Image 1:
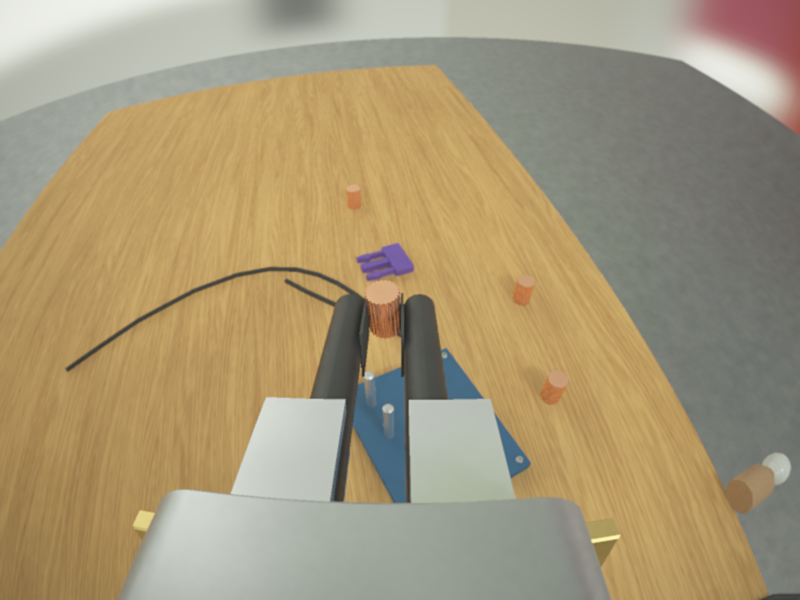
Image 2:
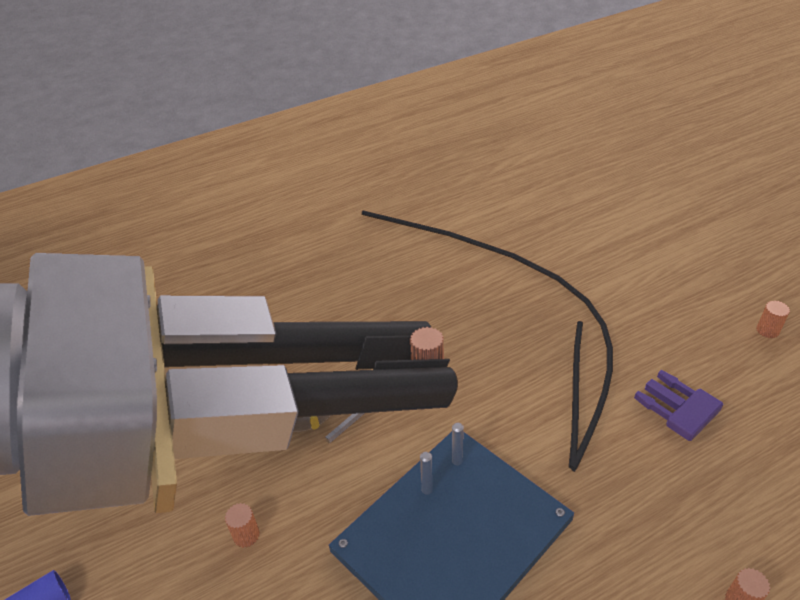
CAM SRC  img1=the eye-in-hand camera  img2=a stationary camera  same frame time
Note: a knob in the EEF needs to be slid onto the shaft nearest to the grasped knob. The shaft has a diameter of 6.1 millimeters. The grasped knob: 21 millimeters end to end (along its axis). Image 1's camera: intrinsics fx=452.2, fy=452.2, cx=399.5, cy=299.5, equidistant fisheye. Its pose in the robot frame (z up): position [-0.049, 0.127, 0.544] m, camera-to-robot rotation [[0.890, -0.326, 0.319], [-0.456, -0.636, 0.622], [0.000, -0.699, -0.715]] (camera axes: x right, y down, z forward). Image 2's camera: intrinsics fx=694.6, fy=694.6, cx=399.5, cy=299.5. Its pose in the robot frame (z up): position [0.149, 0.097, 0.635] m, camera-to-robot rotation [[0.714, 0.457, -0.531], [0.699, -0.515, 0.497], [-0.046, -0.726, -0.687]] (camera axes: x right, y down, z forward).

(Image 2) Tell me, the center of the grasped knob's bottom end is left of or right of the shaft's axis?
right
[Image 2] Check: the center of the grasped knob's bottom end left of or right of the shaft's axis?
right
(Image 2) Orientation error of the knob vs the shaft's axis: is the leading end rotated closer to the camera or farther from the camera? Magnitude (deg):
closer, 3°
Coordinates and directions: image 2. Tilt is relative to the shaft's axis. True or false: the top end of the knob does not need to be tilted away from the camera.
True
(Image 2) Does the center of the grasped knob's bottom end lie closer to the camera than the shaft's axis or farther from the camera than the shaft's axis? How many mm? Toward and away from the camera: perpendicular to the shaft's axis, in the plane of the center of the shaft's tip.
farther, 0.5 mm
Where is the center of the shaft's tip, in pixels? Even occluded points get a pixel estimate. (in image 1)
(388, 407)
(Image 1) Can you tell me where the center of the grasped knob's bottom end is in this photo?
(386, 326)
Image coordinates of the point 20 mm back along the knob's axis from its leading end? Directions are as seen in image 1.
(382, 294)
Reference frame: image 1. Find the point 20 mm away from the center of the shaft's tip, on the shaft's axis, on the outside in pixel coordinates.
(387, 387)
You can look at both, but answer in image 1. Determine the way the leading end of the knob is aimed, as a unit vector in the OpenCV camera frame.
[0.05, 0.70, 0.71]
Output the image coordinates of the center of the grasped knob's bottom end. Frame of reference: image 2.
(428, 372)
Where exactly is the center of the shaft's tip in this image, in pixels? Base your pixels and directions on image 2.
(425, 455)
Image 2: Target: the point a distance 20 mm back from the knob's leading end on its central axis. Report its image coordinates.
(427, 340)
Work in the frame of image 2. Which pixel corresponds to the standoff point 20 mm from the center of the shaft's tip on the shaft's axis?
(425, 432)
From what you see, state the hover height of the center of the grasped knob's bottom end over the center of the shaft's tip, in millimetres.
65.4 mm
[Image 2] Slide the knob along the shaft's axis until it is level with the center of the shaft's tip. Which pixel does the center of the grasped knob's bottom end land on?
(430, 454)
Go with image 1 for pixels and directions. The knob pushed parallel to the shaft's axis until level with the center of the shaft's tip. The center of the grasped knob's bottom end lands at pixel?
(388, 403)
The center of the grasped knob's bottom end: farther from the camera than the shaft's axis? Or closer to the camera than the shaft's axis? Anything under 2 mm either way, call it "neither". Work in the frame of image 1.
farther
